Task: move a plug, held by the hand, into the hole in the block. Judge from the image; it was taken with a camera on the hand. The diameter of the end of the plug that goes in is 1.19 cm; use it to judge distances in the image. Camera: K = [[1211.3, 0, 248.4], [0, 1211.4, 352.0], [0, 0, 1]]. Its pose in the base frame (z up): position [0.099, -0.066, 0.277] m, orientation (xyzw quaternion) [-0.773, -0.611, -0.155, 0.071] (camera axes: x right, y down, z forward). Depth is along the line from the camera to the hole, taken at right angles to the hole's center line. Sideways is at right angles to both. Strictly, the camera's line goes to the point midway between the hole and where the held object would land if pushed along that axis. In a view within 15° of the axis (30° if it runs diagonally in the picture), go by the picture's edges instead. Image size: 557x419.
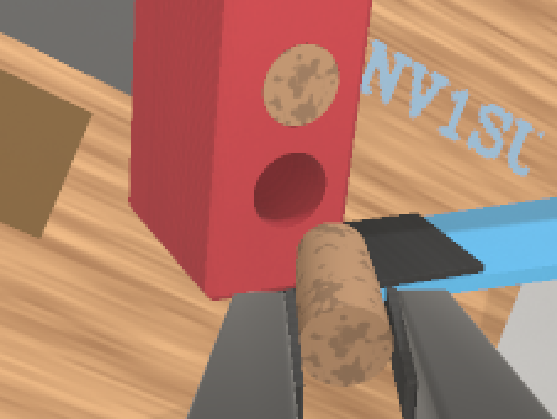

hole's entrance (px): (290,190)
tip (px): (331,253)
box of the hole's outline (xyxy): [253, 152, 326, 227]
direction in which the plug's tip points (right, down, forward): [-0.02, -0.55, 0.83]
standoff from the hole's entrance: 14.5 mm

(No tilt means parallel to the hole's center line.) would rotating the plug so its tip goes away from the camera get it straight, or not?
no

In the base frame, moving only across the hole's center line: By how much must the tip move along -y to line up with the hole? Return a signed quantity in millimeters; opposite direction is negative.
-0.5

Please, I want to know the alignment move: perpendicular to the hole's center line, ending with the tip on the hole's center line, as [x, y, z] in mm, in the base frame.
[-3.4, 0.5, 1.7]

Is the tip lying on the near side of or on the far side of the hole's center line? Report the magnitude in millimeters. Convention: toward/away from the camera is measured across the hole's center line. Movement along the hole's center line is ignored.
2.6 mm to the far side

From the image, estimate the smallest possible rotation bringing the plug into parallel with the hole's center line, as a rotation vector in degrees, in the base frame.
[-21, 1, 11]

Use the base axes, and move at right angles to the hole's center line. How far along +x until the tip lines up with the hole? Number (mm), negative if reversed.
-3.4

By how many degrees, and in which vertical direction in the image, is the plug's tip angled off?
18° up

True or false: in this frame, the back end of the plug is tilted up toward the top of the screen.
False

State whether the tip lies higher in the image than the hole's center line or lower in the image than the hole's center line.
lower

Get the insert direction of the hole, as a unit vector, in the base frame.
[-0.45, -0.04, -0.89]
